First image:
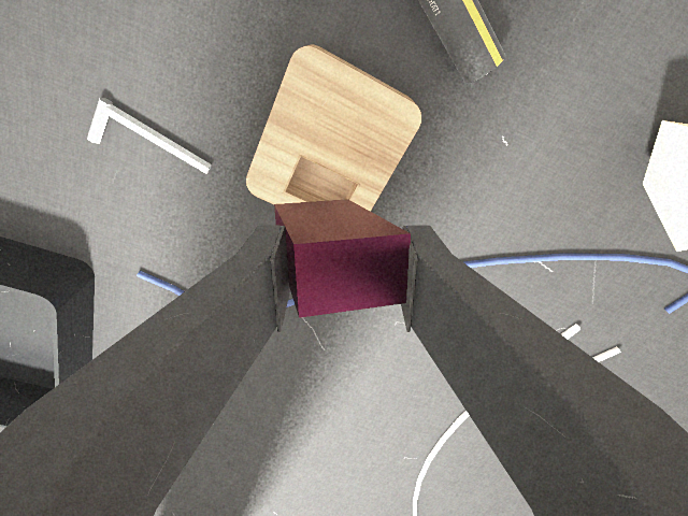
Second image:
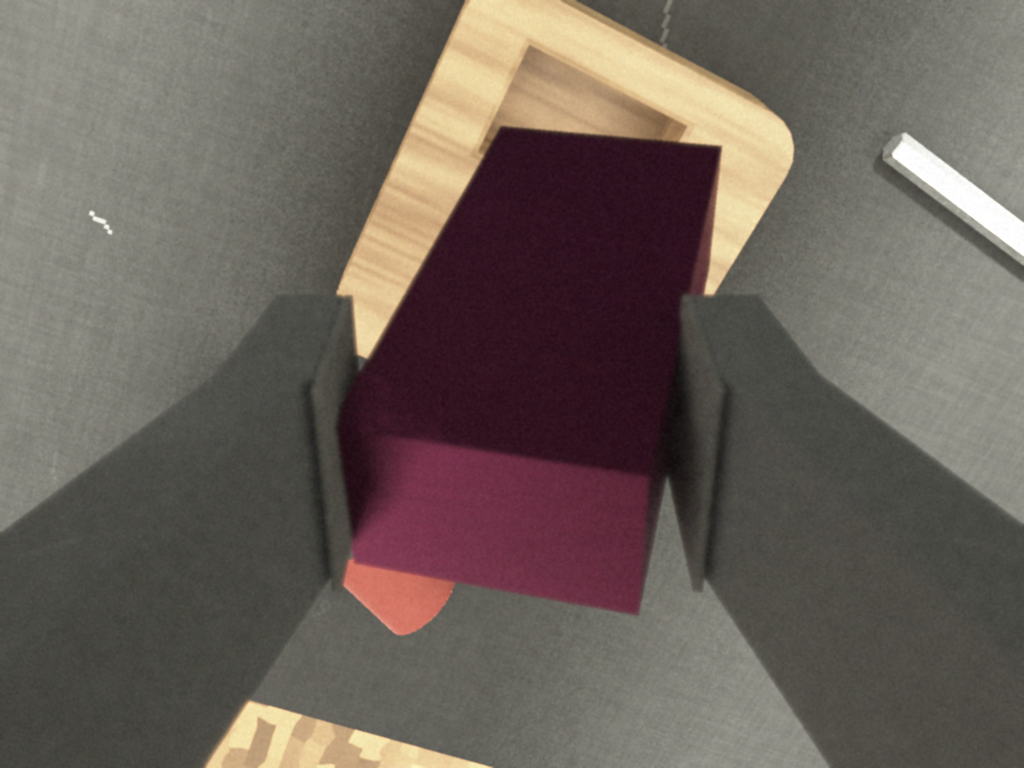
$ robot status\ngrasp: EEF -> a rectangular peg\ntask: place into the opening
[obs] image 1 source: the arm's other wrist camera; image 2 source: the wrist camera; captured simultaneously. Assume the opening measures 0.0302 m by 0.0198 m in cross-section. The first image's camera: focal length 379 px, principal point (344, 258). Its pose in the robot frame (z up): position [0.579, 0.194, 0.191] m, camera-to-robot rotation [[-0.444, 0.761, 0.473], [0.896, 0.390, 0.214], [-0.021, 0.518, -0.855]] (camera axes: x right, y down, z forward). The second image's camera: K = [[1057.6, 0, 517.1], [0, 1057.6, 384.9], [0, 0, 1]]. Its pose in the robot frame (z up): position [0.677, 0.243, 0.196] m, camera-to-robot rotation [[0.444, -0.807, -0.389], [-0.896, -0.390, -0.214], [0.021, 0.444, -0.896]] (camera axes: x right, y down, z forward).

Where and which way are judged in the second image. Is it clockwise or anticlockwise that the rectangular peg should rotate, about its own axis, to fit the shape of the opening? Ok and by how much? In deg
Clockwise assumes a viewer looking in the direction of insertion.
Clockwise, 26°

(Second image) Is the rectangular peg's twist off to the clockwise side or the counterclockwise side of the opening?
counterclockwise

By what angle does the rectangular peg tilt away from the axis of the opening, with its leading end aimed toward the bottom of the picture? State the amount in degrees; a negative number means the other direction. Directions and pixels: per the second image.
-14

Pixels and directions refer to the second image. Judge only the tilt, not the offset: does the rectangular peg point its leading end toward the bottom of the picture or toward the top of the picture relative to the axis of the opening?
Up

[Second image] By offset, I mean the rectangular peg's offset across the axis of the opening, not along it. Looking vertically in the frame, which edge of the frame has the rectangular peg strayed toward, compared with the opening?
The top edge

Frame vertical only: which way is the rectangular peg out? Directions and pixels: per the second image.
Toward the top

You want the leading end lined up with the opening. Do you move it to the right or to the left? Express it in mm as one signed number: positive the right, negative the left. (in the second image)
0

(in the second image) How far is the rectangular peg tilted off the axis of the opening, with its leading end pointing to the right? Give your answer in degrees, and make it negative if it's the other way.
15

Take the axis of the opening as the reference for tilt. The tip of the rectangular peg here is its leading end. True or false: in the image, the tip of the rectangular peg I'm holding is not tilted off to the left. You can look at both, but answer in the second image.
True

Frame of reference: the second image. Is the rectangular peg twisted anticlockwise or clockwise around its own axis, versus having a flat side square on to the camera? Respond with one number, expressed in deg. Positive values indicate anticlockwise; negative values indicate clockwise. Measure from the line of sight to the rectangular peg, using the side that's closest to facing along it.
16

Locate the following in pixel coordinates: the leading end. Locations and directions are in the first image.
(313, 225)

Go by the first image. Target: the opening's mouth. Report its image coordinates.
(321, 188)

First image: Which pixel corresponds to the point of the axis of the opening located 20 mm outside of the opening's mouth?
(317, 205)

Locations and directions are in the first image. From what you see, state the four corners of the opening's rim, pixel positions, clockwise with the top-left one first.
(300, 156), (358, 184), (340, 218), (284, 192)

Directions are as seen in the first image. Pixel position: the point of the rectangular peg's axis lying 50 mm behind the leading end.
(343, 262)

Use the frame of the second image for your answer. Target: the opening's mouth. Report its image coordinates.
(582, 140)

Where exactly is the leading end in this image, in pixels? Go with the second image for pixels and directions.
(607, 199)

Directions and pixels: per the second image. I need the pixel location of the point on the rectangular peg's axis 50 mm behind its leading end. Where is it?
(517, 442)

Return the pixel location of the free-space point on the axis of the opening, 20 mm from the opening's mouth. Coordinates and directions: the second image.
(592, 171)

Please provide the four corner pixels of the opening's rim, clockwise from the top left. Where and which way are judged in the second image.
(529, 45), (688, 127), (631, 228), (477, 153)

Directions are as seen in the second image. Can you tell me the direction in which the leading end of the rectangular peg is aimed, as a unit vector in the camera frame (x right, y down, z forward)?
[0.25, -0.63, 0.74]

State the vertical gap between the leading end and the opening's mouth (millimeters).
38 mm

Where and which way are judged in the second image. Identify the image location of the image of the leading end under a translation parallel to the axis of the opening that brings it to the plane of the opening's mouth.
(585, 135)

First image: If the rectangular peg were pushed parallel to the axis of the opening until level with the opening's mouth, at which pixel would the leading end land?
(320, 190)

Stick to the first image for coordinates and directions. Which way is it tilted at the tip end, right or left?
left
